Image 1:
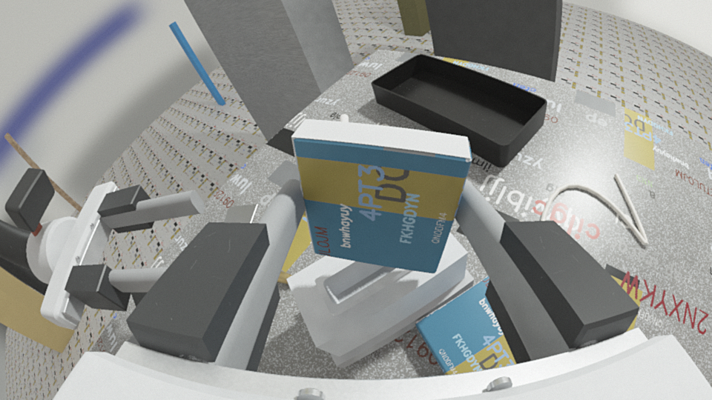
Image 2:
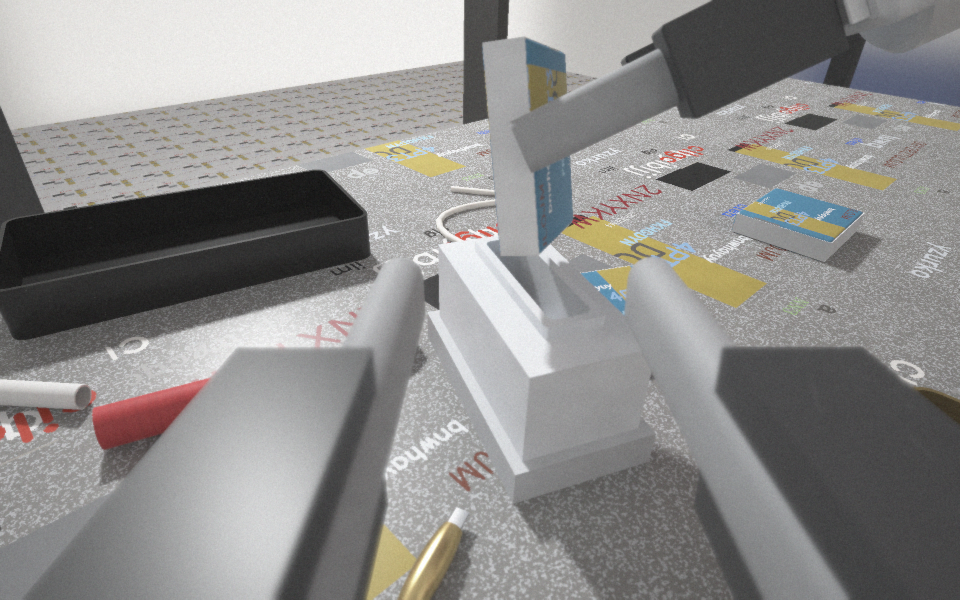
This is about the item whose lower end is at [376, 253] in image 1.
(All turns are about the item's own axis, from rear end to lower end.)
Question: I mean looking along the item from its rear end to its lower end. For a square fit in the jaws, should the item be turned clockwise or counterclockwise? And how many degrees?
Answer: 12.1° counterclockwise
